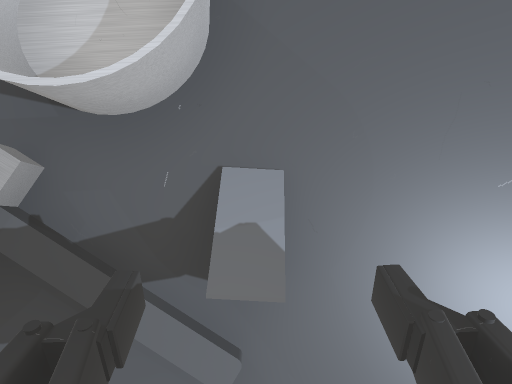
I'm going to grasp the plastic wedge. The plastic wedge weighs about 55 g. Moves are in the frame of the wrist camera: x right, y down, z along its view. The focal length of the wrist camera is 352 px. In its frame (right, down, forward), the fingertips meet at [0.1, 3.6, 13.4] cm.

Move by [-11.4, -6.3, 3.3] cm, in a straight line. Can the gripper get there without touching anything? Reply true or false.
true
